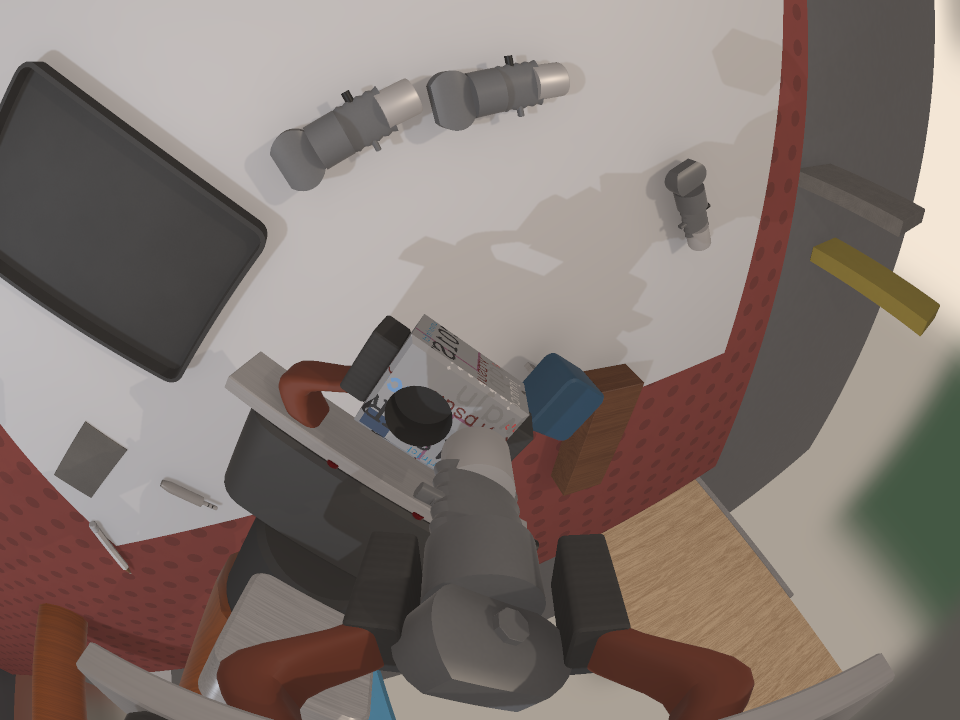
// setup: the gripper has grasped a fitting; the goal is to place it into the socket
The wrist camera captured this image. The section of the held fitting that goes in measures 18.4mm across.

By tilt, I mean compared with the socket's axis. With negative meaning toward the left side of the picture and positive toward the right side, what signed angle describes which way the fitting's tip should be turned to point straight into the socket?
+4°
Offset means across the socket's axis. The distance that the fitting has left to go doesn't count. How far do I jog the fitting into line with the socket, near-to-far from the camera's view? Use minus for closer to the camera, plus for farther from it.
-4.7 mm
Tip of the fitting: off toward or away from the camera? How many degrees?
Toward, 3°
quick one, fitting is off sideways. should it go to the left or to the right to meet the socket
to the left
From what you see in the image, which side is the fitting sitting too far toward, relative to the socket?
The right
